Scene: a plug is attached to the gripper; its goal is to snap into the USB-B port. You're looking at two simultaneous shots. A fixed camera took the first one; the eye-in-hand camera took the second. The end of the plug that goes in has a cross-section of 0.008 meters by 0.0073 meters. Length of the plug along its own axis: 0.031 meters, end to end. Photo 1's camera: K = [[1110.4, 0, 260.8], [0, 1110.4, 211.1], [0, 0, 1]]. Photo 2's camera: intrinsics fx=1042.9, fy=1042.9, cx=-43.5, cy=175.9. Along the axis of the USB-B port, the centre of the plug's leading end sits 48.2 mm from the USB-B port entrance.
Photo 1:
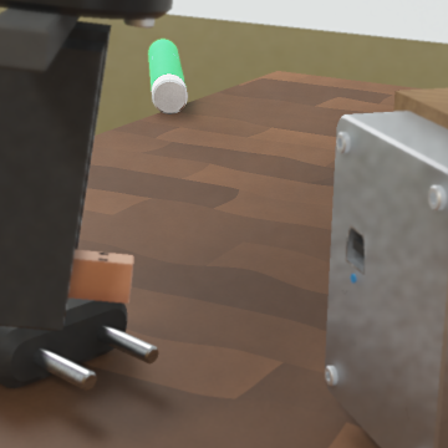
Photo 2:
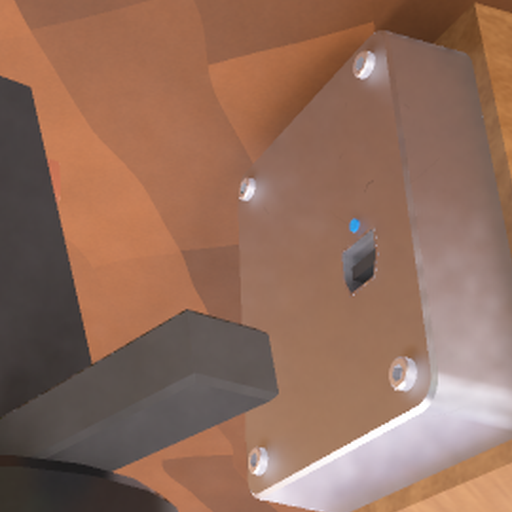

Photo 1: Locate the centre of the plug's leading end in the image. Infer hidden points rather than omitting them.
[131, 278]
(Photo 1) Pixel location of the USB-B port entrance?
[356, 248]
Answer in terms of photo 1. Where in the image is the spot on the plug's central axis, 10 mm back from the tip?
[78, 273]
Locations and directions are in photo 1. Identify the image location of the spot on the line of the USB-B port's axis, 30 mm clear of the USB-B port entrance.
[218, 263]
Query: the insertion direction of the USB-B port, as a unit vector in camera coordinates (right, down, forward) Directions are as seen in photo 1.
[0.94, -0.09, 0.34]
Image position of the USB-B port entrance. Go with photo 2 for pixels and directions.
[359, 263]
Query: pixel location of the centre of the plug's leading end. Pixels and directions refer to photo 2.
[46, 197]
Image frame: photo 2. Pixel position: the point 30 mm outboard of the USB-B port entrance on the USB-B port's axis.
[171, 216]
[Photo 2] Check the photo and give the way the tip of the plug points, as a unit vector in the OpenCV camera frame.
[0.87, 0.27, 0.42]
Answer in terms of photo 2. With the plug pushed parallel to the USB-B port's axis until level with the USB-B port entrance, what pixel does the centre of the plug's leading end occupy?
[349, 271]
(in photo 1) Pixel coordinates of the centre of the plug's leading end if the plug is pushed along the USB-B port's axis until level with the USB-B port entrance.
[361, 253]
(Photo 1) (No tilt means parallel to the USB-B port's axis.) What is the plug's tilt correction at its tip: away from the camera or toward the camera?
The tip needs 12° away from the camera.
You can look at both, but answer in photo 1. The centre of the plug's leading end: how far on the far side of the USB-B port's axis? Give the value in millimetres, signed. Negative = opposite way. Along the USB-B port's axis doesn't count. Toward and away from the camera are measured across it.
-2
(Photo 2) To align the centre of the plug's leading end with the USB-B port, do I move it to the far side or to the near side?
Near side
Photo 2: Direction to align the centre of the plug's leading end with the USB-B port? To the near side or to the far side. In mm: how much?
Near side, 2 mm
